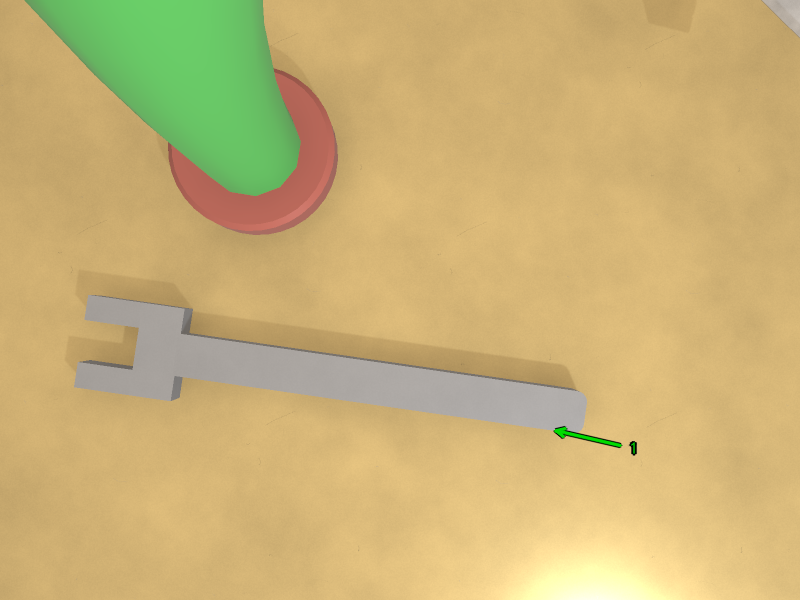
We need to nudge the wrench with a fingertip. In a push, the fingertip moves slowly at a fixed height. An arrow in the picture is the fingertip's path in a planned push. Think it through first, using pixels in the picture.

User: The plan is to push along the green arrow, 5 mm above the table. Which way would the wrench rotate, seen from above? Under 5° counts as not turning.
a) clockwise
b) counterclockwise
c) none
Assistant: Center of mass: [311, 372]
Path: [620, 445] to [556, 430]
Looking along the push, its line passes 1 mm left of the center of mass.
That leaves almost no lever to turn it.
Answer: c
